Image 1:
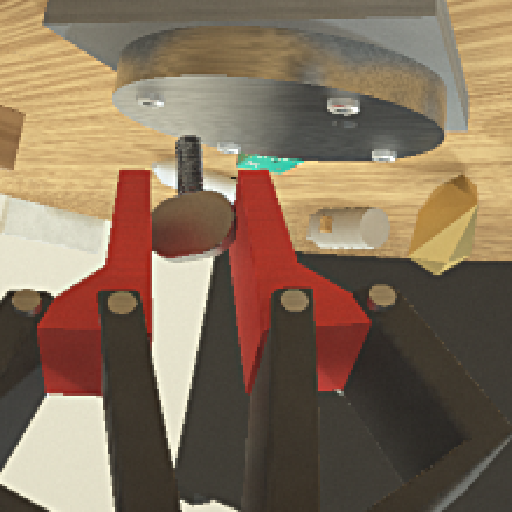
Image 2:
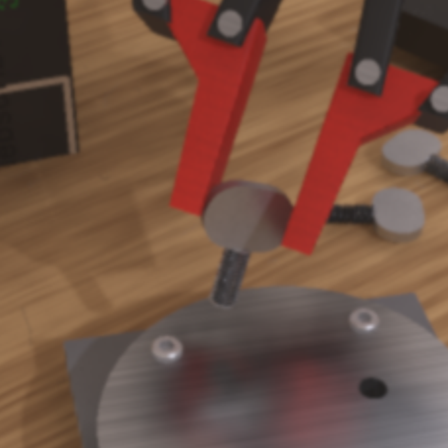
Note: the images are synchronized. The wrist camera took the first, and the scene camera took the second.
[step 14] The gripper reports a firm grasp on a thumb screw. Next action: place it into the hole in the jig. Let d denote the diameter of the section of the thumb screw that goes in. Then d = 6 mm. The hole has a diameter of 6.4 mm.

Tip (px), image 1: [188, 141]
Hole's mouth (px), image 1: [345, 124]
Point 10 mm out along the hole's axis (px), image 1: [340, 166]
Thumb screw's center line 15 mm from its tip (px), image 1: [191, 203]
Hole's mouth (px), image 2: [373, 388]
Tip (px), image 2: [221, 301]
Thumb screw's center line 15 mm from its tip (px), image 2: [241, 238]
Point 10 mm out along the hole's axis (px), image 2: [379, 355]
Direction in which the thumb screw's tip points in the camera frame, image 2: [-0.28, 0.79, 0.55]
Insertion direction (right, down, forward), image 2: [-0.04, 0.63, 0.78]
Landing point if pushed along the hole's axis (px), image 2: [220, 337]
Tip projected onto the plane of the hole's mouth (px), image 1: [196, 95]
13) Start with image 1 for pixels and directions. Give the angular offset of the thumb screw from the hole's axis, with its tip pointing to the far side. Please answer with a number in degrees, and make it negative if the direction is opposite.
18
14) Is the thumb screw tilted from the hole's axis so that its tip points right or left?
Left
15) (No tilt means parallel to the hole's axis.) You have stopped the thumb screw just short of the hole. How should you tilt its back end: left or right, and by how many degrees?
Left, 12°
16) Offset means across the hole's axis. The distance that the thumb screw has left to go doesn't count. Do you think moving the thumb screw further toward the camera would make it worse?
Yes
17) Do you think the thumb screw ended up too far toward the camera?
Yes
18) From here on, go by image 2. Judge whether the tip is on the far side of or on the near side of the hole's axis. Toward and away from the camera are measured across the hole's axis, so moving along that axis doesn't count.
Far side
